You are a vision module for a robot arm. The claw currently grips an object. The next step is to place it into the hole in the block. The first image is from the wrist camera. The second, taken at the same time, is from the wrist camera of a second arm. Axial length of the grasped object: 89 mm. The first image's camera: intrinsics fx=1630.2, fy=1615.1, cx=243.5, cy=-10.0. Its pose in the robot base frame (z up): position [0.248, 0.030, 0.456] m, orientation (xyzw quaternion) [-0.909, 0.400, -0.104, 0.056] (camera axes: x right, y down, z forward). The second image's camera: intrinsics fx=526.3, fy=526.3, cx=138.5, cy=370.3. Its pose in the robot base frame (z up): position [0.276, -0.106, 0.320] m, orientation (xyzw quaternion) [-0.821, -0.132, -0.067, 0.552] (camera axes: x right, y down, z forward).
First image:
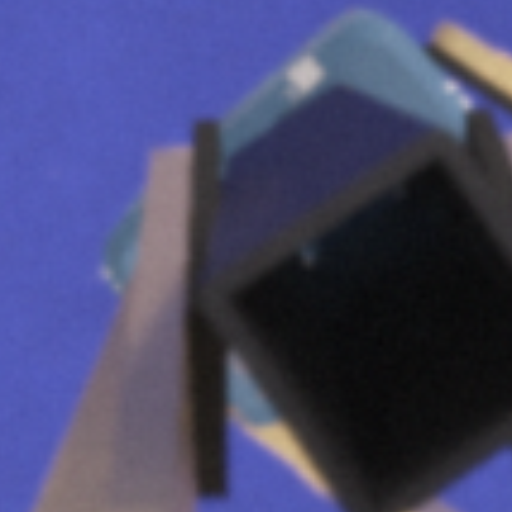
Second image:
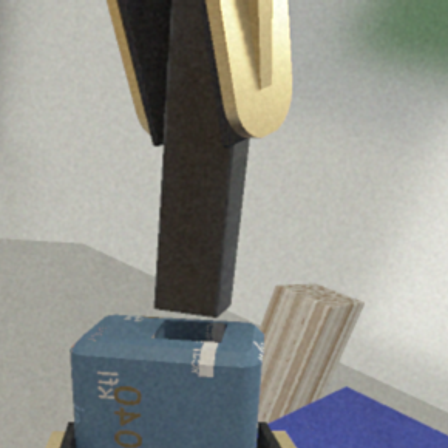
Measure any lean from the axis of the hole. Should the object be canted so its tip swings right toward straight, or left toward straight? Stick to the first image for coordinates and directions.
Right
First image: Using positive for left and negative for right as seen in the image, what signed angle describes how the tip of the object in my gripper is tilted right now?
2°
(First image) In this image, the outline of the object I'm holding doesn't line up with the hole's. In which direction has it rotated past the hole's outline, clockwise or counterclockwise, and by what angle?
Clockwise, 8°.
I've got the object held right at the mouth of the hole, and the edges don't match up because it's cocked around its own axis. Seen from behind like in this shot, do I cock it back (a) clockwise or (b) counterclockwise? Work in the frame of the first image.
b
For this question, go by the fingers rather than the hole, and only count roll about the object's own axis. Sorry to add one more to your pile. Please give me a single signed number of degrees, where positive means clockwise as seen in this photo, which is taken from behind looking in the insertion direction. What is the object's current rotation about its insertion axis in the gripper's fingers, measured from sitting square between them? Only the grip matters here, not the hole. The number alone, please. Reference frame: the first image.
-32
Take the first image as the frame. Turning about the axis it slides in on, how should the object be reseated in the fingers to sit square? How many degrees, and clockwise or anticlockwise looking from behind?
32 degrees clockwise
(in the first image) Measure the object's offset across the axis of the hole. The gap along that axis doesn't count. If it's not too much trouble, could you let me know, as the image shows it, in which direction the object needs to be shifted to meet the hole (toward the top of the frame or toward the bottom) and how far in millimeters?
Toward the bottom of the frame, 1.8 mm
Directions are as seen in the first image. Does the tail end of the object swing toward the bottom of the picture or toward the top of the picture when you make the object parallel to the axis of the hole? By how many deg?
down, 3°
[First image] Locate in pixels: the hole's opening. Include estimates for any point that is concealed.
[337, 188]
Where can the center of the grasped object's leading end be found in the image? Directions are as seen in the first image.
[323, 178]
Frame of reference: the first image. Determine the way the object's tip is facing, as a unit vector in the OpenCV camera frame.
[0.00, 0.03, 1.00]
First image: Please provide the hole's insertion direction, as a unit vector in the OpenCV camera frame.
[0.04, -0.01, 1.00]
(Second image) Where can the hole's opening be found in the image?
[190, 330]
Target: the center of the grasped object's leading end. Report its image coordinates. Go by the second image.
[193, 306]
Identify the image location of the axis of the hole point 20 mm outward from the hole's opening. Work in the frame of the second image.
[193, 242]
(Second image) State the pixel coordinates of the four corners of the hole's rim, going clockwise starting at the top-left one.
[164, 319], [227, 323], [221, 343], [150, 338]
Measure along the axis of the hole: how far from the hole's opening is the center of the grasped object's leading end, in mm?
5.2 mm
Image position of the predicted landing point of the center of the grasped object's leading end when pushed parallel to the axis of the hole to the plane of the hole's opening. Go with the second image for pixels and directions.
[192, 327]
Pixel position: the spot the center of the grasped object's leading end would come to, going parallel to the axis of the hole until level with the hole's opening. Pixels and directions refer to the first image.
[323, 171]
